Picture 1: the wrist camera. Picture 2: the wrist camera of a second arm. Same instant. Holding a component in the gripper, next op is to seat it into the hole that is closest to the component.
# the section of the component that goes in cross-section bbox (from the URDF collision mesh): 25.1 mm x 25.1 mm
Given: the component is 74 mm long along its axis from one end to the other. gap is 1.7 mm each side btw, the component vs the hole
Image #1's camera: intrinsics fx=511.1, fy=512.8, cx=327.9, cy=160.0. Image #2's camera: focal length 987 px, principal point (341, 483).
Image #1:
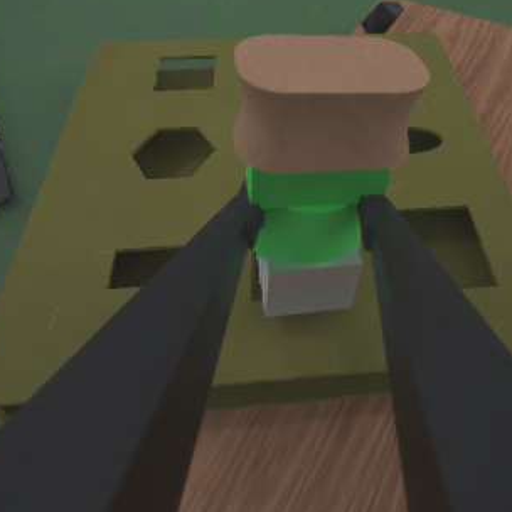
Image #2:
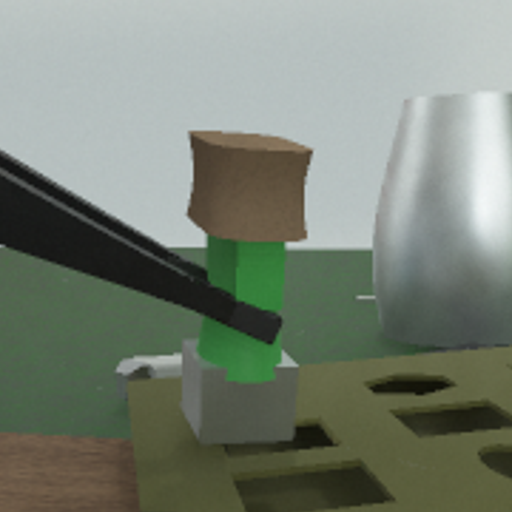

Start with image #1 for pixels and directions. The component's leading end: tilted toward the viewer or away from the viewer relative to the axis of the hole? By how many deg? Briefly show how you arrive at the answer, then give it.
Leading end at (301, 279)
50 mm back along its center line: (320, 148)
If it were straight, that would be at (299, 164)
The difference has a component of 16.6 px away from the viewer
At about 2.98 px/mm, that's 16.6 / 2.98 = 5.6 mm
Its tail end leans asin(5.6 / 50) = 6° that way, so its leading end points toward the viewer
Final answer: Toward, 6°
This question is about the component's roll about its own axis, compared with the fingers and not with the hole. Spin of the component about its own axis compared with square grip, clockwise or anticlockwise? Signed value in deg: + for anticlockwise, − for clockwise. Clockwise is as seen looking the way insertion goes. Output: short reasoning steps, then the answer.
Across its leading end, its midline runs from (262, 282) to (339, 275)
Square in the fingers, that would run from (262, 275) to (340, 282)
So it's rolled about 13° anticlockwise
Final answer: 13
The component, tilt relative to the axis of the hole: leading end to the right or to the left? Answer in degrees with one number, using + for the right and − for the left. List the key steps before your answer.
Leading end at (301, 279)
50 mm back along its center line: (320, 148)
If it were straight, that would be at (299, 164)
The difference has a component of 22.2 px to the right
At about 4.19 px/mm, that's 22.2 / 4.19 = 5.3 mm
Its tail end leans asin(5.3 / 50) = 6° that way, so its leading end points to the left
Final answer: -6
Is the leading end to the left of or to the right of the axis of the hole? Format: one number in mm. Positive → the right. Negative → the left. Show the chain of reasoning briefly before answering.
Leading end at (301, 279), hole at (298, 255)
Gap along the axis ≈ 3.9 mm
Pushed straight in, it lands at (301, 285)
Its miss has a component of 2.3 px to the right
Scale that way ≈ 3.16 px/mm
Offset = 2.3 / 3.16 = 0.7 mm
Final answer: 0.7
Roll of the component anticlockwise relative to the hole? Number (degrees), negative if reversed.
6
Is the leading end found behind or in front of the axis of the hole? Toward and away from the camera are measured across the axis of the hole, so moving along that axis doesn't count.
In front
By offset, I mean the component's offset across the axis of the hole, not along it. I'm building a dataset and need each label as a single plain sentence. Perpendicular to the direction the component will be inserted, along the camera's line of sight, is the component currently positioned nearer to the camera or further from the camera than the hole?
It is positioned nearer to the camera.
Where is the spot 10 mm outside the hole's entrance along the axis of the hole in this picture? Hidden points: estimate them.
(298, 237)
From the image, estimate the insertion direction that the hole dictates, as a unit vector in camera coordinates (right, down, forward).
[-0.03, 0.70, 0.71]
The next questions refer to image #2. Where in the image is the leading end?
(235, 426)
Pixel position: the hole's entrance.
(277, 436)
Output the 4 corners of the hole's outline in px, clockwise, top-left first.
(219, 428), (317, 418), (339, 444), (231, 456)
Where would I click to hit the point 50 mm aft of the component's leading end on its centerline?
(244, 239)
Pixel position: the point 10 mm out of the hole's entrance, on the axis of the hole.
(274, 400)
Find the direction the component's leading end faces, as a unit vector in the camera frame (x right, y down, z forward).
[-0.09, 0.91, 0.40]
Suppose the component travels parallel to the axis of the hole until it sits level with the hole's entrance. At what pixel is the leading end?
(236, 440)
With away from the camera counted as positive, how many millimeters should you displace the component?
1.7 mm
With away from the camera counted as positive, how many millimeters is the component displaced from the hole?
-1.7 mm
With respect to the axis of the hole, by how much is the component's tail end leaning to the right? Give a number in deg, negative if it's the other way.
7
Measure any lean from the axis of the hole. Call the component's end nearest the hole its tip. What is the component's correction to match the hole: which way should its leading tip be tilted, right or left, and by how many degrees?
Right, 7 degrees
